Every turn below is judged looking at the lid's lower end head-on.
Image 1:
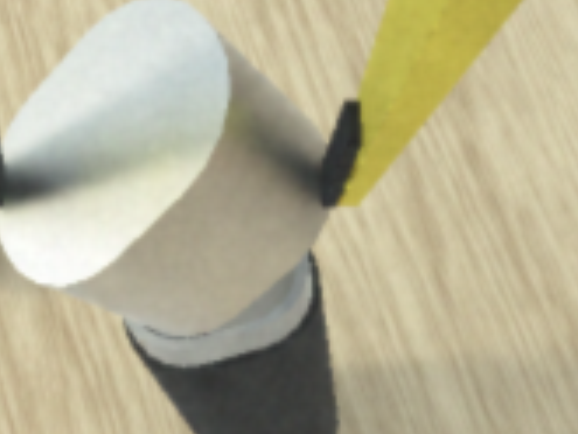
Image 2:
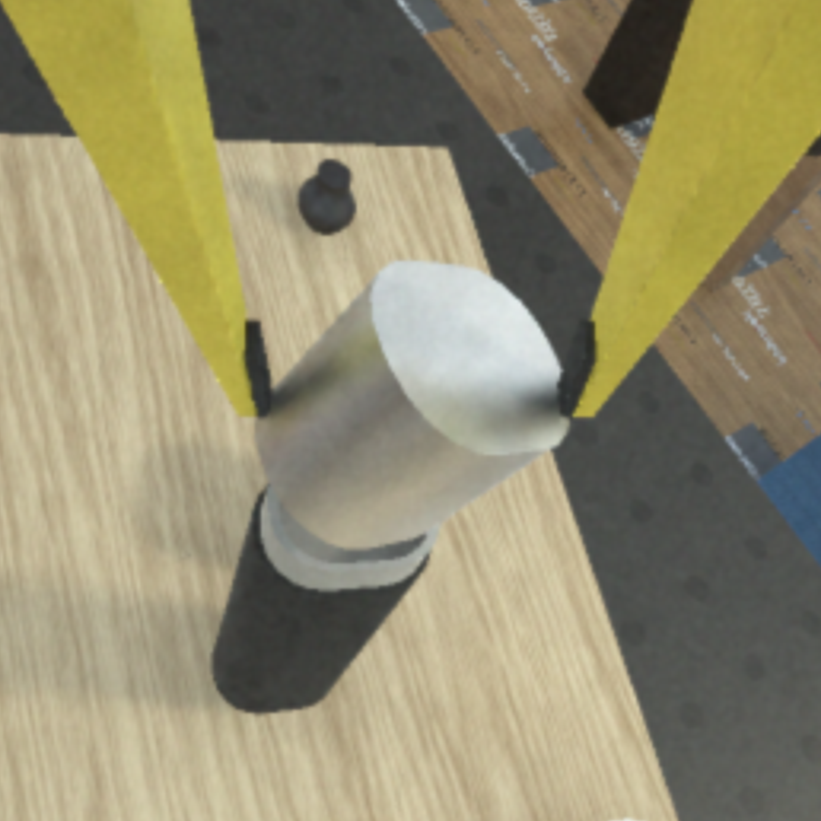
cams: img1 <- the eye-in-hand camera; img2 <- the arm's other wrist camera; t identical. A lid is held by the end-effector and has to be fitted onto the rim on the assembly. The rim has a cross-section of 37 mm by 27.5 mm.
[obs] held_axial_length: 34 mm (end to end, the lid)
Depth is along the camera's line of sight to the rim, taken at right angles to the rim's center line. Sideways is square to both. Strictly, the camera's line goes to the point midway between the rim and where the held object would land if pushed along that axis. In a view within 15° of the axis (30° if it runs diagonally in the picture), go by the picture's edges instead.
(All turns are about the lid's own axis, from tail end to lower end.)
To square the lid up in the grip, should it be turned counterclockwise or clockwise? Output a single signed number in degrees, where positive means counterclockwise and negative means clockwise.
30
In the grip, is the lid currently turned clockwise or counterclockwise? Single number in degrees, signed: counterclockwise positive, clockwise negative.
-30
